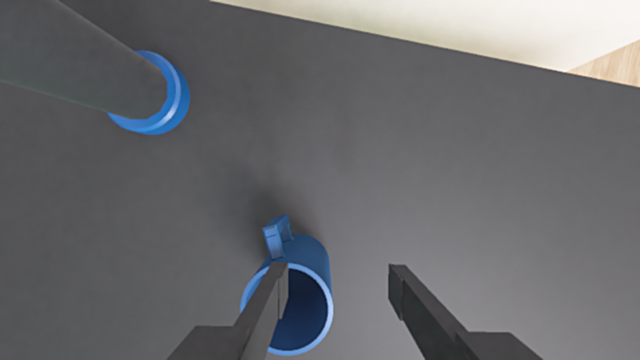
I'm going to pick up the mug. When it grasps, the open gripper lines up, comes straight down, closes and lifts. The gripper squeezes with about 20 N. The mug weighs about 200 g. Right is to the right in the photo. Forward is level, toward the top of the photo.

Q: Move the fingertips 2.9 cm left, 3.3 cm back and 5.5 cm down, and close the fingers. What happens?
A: A finger hits the mug on the way in.

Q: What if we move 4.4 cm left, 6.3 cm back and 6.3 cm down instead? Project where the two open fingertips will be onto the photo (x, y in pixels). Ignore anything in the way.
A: (252, 314) and (320, 316)

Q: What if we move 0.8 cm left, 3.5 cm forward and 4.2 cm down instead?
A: (286, 214) and (363, 215)

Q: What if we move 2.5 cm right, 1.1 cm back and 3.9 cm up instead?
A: (328, 341) and (466, 345)

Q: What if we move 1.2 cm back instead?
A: (288, 297) and (387, 299)

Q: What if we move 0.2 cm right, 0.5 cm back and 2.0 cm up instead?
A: (286, 304) and (402, 307)

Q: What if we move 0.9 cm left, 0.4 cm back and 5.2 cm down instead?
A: (287, 256) and (359, 257)

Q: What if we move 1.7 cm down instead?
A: (292, 268) and (380, 269)
